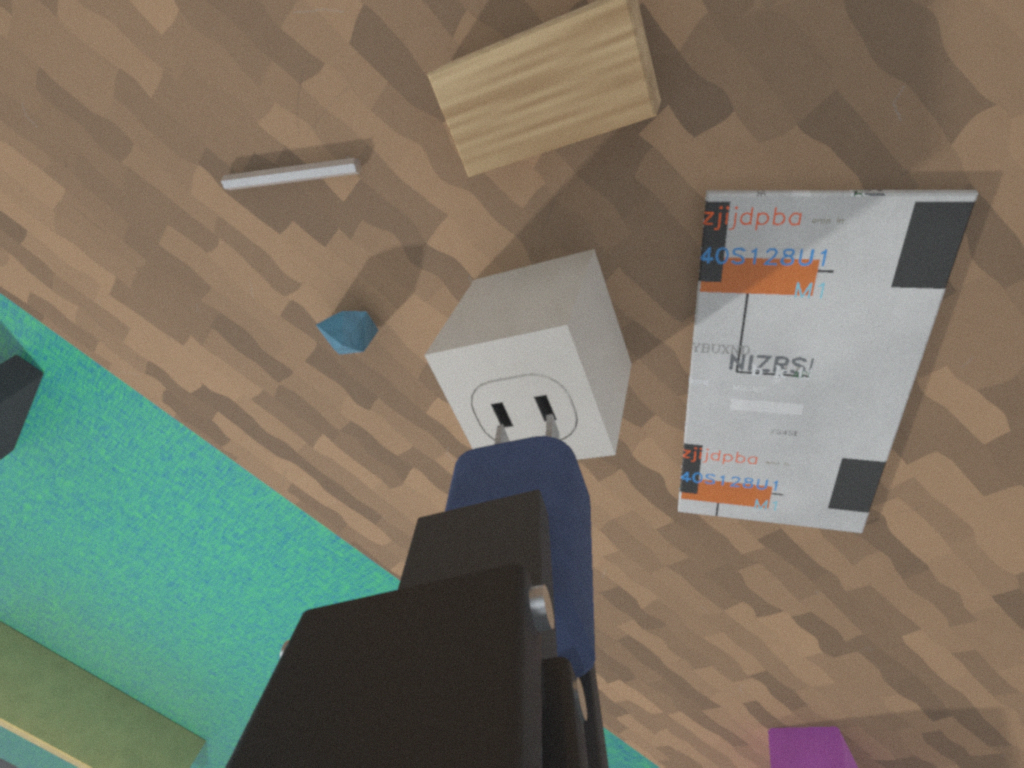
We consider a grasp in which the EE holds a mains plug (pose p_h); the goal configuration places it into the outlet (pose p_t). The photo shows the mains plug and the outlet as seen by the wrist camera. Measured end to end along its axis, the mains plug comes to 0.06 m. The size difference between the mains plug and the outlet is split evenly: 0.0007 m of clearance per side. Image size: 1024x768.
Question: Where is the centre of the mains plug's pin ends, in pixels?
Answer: (528, 428)
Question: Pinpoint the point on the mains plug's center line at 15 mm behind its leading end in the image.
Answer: (524, 470)
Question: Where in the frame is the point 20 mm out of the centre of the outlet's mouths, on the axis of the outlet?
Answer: (504, 462)
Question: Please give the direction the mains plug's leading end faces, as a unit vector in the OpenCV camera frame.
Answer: [0.07, -0.58, 0.81]
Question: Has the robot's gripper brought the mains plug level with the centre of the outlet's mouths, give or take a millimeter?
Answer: No
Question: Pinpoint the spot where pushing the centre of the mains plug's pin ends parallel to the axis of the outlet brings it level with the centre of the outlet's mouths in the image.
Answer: (538, 401)
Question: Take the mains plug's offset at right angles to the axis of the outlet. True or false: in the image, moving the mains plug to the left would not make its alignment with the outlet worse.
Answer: True
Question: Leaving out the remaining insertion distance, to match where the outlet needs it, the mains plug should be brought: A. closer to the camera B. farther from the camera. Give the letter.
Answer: B
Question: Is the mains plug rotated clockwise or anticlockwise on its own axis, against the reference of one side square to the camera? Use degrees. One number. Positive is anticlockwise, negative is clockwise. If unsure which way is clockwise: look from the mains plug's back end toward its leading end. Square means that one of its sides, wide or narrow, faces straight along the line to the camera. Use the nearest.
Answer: 21
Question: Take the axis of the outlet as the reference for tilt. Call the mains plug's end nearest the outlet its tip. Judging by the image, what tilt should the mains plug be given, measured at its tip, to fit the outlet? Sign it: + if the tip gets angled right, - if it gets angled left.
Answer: 9°
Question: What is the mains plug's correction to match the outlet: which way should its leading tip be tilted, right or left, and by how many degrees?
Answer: Right, 9 degrees
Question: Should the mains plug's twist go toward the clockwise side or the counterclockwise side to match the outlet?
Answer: counterclockwise
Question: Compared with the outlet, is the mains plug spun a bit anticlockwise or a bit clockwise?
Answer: clockwise
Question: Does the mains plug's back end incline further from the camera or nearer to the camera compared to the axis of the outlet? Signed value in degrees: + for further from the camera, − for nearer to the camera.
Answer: -3
